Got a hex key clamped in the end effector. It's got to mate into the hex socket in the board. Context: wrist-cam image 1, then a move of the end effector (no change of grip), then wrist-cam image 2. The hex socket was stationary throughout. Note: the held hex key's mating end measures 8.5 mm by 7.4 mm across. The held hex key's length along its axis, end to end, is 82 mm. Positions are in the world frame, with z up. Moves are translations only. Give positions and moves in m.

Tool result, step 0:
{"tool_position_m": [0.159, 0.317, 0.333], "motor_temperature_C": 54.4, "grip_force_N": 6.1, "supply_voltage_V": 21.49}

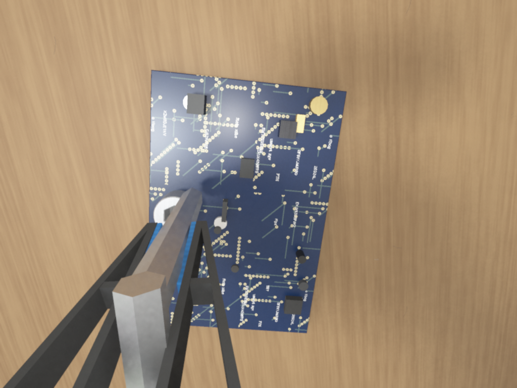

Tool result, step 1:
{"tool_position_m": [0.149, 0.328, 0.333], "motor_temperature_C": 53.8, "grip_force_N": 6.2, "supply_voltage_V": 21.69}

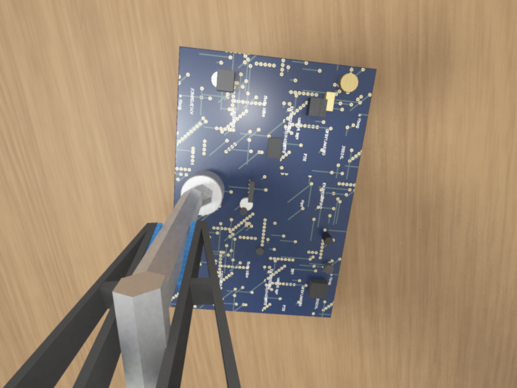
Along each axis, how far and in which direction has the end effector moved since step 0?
[-0.010, 0.011, 0.000]

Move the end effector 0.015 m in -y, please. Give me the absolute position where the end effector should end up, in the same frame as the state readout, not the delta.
[0.149, 0.313, 0.333]
